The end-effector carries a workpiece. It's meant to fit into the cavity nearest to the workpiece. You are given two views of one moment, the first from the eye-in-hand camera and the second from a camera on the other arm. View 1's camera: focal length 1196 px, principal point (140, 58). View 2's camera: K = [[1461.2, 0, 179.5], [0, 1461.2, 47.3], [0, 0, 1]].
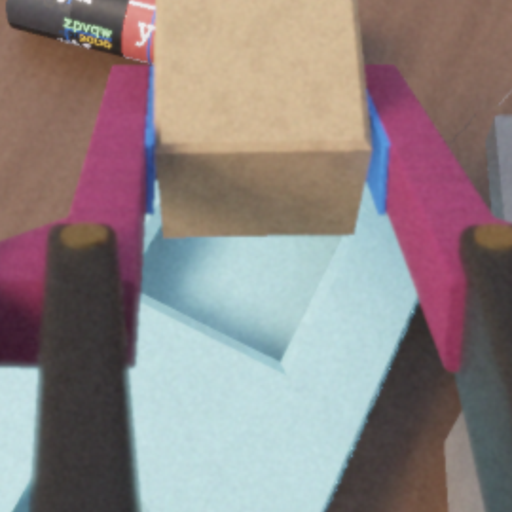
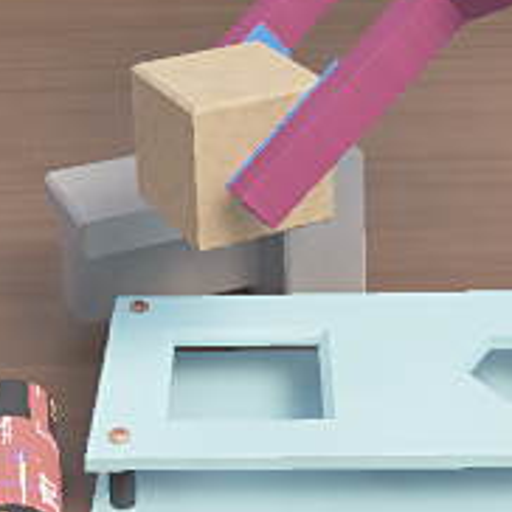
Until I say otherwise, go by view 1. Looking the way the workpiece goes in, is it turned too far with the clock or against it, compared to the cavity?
Against it
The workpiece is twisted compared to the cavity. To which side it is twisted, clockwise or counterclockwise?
Counterclockwise
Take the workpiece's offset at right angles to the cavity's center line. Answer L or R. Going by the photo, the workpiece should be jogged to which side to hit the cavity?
L
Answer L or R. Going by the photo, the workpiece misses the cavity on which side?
R
